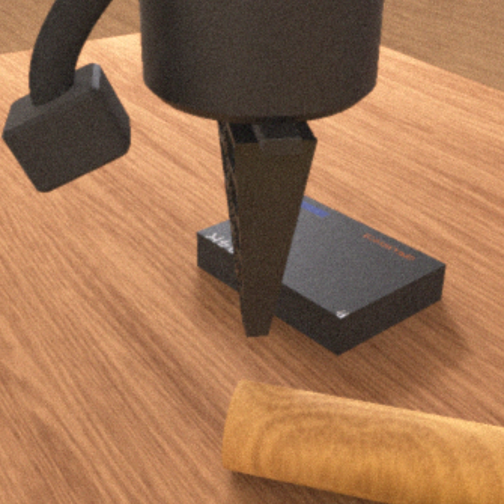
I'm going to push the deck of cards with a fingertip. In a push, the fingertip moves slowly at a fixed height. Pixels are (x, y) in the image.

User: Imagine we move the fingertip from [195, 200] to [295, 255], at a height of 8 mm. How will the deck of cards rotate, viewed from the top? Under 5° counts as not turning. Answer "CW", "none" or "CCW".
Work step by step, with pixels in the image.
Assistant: In the image, it goes mostly right.
The center of mass is at [316, 265].
The push's line passes through the center of mass.
Pushing right, through the center of mass, slides it with almost no turn.
Answer: none
